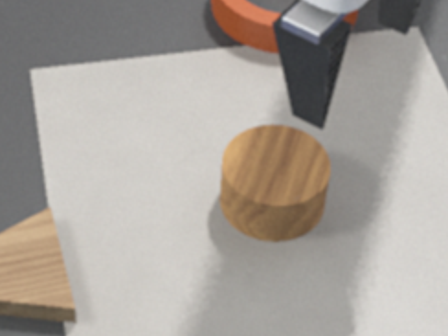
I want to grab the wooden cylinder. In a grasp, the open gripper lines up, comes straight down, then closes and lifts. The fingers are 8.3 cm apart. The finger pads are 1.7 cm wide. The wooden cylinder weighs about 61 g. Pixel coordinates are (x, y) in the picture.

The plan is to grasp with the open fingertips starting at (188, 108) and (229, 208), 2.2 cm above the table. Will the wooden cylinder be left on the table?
Yes
